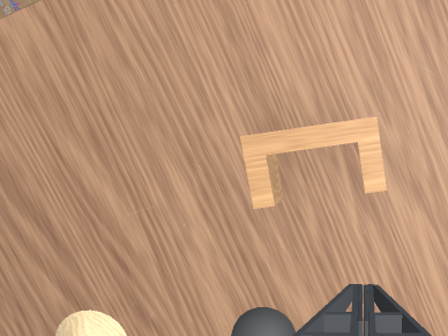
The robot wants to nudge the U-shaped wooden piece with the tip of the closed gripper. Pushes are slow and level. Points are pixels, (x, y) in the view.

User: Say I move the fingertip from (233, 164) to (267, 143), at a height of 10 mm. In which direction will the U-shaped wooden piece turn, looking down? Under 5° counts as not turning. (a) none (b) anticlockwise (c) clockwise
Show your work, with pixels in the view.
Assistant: In the view, it goes mostly right.
The center of mass is at (315, 152).
The push's line passes above the center of mass.
Pushing right, above the center of mass, turns it clockwise.
Answer: c
